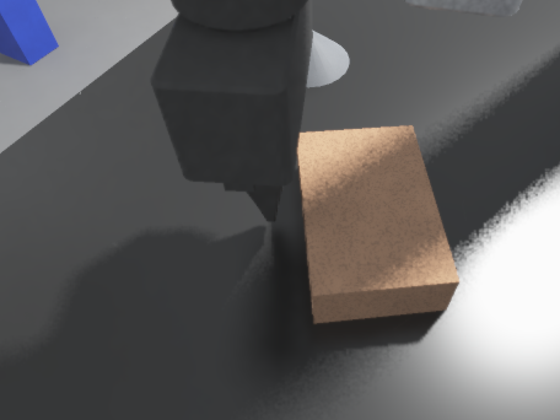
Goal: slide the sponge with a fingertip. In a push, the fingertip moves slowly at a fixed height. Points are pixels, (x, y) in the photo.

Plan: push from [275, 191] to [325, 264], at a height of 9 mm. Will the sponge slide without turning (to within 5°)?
No
